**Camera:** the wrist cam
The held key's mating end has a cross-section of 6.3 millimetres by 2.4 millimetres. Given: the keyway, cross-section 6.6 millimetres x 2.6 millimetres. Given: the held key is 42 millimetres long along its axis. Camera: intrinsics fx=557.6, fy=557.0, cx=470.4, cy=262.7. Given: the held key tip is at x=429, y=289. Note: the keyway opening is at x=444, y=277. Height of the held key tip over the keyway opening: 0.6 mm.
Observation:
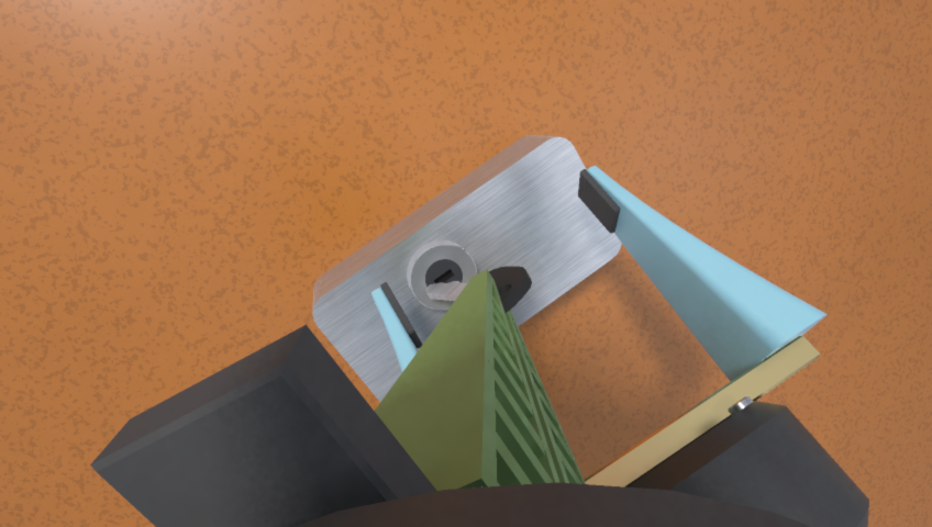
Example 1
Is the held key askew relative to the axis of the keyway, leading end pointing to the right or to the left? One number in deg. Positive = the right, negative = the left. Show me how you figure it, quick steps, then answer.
Leading end at x=429, y=289
30 mm back along its center line: x=489, y=292
If it were straight, that would be at x=450, y=321
The difference has a component of 42.2 px to the right
At about 3.58 px/mm, that's 42.2 / 3.58 = 11.8 mm
Its back end leans asin(11.8 / 30) = 23° that way, so its leading end points to the left
=> -23

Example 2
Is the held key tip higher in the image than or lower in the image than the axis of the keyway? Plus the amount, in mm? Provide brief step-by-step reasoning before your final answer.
Leading end at x=429, y=289, keyway at x=444, y=277
Gap along the axis ≈ 0.6 mm
Pushed straight in, it lands at x=429, y=288
Its miss has a component of 9.9 px toward the bottom of the picture
Scale that way ≈ 3.0 px/mm
Offset = 9.9 / 3.0 = 3.3 mm
=> 3.3 mm lower

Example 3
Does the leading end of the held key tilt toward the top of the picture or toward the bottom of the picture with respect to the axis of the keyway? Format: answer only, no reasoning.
Down
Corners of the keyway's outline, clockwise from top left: x=433, y=280, x=450, y=268, x=454, y=275, x=437, y=286
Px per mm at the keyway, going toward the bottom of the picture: 3.0
